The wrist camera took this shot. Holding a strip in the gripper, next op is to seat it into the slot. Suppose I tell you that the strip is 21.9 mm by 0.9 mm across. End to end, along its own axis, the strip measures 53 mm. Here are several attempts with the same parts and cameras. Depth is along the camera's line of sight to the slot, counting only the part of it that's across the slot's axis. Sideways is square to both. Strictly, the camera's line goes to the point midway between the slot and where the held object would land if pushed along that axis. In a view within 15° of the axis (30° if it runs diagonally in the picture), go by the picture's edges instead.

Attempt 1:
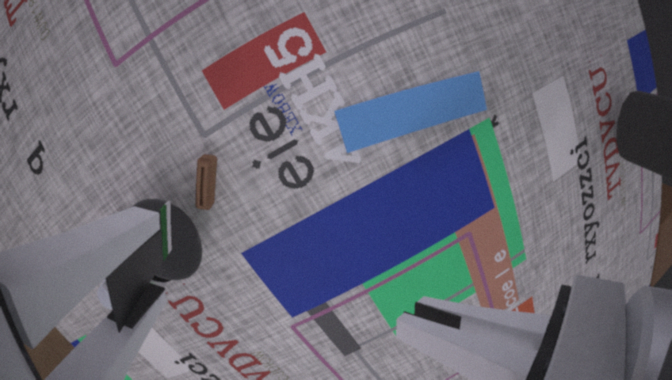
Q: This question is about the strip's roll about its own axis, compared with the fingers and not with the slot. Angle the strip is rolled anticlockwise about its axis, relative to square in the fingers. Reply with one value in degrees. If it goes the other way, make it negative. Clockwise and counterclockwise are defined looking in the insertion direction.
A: 0
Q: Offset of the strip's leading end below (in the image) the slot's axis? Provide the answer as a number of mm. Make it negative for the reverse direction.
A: 0.0
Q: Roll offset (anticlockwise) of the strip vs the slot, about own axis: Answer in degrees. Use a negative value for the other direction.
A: 0
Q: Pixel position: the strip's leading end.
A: [169, 226]
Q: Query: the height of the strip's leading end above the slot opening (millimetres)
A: 52.3 mm

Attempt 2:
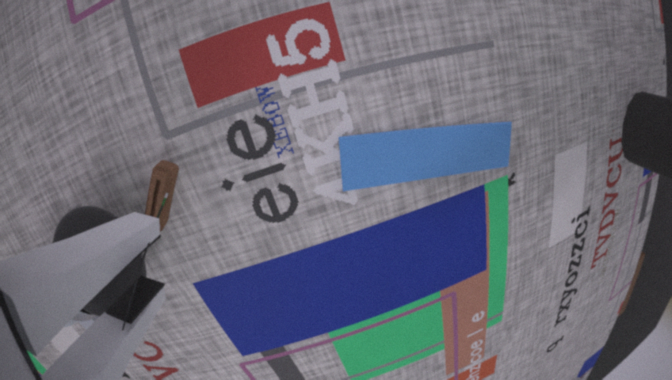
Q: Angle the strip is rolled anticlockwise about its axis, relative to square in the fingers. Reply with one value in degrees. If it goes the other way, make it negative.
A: -22
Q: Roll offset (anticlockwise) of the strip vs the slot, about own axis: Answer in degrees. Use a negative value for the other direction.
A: -11
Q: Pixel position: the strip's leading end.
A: [158, 215]
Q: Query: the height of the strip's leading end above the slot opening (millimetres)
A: 7.1 mm

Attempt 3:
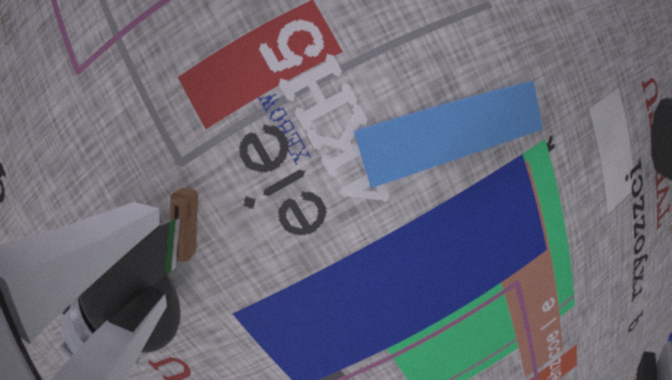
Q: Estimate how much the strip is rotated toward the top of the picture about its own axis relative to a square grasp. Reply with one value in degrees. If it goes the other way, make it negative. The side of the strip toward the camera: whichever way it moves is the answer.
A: -2
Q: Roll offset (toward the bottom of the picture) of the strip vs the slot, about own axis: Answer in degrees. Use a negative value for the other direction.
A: +3
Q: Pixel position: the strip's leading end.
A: [176, 243]
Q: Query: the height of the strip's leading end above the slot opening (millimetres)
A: 1.8 mm

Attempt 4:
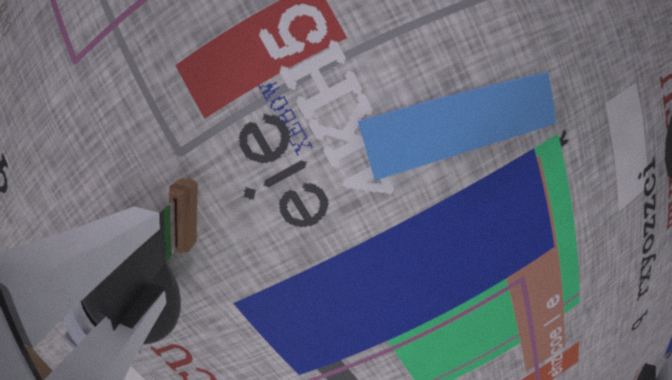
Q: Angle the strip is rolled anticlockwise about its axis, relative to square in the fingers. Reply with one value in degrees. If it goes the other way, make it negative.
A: 0
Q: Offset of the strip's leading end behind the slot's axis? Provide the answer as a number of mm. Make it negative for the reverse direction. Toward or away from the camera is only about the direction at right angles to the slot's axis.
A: +0.3
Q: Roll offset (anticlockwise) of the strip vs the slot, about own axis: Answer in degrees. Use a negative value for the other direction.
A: 0
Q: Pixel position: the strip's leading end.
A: [173, 226]
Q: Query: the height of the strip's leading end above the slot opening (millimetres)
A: 1.5 mm

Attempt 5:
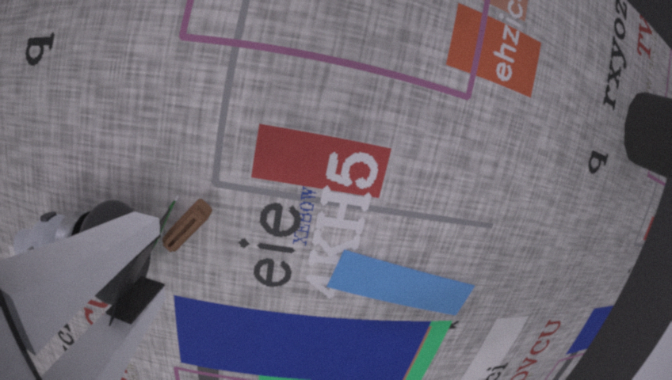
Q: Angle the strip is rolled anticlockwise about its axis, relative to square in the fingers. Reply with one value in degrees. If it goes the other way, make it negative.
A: -25
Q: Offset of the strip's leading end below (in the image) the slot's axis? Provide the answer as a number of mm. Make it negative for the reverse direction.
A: -18.3
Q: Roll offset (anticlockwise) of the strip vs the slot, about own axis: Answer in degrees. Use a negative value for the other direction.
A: +15
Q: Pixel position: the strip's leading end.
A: [168, 216]
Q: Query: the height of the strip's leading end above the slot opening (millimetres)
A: 22.6 mm

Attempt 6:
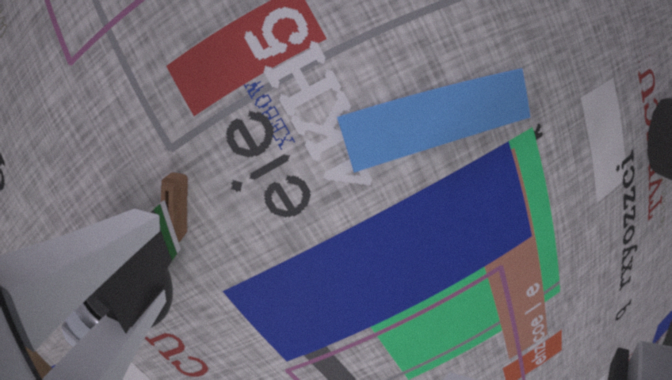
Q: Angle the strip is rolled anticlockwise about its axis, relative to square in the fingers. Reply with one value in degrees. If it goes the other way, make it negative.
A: +18
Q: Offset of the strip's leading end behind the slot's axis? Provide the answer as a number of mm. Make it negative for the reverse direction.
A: -4.3
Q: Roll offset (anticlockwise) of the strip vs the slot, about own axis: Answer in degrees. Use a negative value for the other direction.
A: +18
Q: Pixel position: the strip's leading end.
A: [171, 225]
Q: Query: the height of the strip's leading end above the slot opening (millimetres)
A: 9.4 mm

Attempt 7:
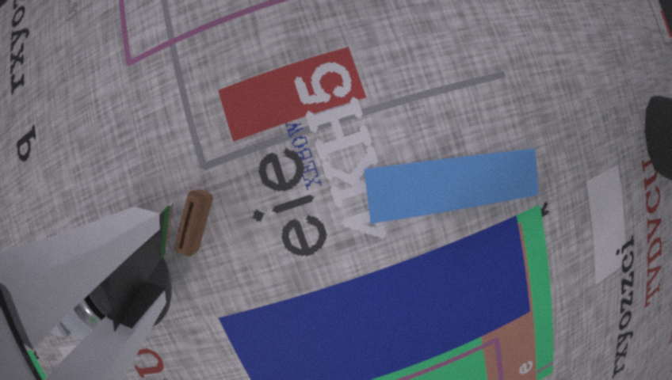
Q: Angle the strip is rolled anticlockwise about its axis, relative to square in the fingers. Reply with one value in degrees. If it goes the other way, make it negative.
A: -8
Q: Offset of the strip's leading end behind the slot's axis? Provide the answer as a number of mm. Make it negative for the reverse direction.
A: +0.1
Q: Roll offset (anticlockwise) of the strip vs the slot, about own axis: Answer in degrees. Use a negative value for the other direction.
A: +3
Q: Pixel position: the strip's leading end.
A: [169, 226]
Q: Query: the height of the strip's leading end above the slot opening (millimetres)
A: 13.8 mm

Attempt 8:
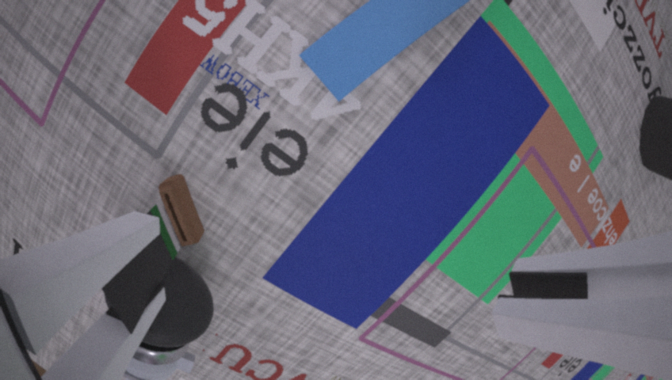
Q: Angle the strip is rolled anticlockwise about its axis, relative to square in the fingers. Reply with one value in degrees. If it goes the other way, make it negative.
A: +23
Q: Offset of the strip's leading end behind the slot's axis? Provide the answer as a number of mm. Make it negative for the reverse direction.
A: +0.4
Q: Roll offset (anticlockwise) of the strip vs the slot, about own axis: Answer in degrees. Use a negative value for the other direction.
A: 0
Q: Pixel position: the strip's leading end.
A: [169, 225]
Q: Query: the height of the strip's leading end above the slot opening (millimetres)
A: 6.6 mm
